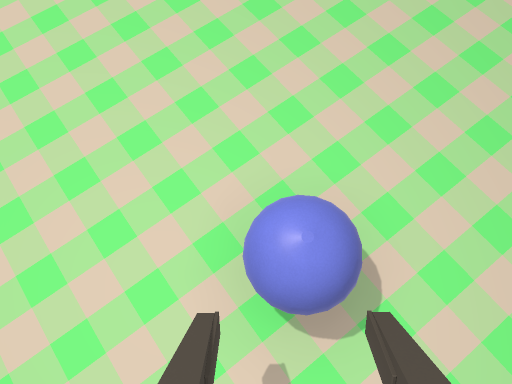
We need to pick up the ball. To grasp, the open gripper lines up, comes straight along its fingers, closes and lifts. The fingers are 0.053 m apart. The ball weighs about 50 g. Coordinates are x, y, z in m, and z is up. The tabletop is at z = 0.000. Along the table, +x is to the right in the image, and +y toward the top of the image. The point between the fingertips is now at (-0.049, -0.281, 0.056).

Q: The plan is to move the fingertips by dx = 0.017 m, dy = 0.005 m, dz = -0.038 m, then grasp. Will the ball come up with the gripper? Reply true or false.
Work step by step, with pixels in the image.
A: Open fingertips: (265, 319) and (381, 318)
Their height above the table: 0.018 m
Way in: clear.
The fingers overlap it by 0.003 m from their tips.
They only catch its edge, so the first finger pushes it aside.
Answer: false
